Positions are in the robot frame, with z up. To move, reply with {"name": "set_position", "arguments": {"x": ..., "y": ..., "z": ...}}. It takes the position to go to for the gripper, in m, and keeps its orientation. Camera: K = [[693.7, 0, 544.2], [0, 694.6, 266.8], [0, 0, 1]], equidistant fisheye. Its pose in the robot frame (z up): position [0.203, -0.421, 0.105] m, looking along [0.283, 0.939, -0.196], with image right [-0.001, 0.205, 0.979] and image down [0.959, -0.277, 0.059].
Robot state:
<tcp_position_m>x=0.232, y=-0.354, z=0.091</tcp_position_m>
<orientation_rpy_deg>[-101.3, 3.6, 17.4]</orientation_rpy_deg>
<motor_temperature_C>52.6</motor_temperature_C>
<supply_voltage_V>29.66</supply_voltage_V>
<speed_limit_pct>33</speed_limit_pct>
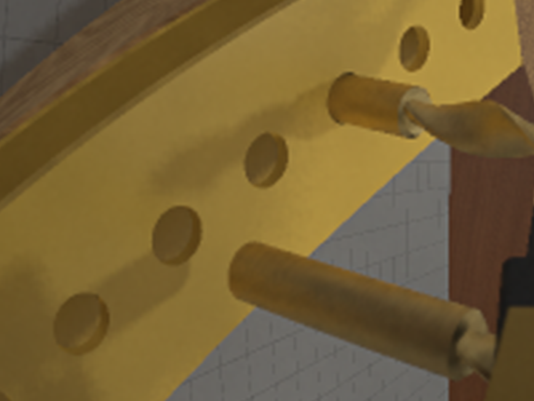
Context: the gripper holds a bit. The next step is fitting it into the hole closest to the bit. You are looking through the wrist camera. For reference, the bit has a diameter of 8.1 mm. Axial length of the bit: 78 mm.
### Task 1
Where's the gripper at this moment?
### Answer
x=0.232, y=-0.354, z=0.091
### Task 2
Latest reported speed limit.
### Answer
33%
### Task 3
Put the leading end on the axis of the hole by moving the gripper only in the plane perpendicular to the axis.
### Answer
{"name": "set_position", "arguments": {"x": 0.229, "y": -0.358, "z": 0.090}}
